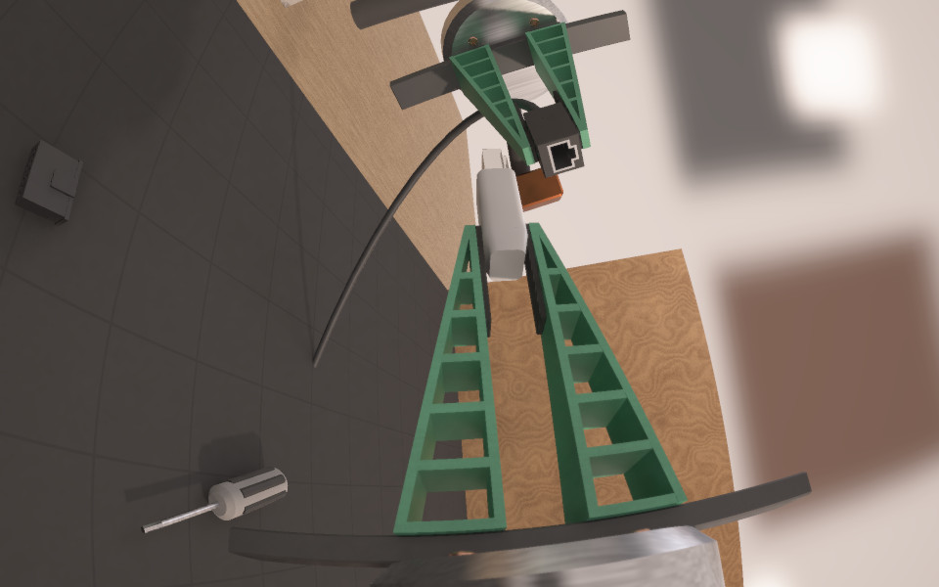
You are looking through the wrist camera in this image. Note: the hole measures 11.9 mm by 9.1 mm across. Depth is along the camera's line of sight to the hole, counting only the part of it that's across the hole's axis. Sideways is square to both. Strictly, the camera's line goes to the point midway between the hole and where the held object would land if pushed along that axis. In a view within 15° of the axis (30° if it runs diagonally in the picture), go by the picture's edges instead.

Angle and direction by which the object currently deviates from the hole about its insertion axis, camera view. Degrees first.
18° clockwise
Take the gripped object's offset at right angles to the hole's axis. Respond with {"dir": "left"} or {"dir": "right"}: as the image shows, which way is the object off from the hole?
{"dir": "left"}
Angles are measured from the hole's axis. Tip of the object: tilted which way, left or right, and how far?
4° to the right
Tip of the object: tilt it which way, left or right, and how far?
4° to the left
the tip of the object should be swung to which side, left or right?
left
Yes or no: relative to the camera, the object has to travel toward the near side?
No
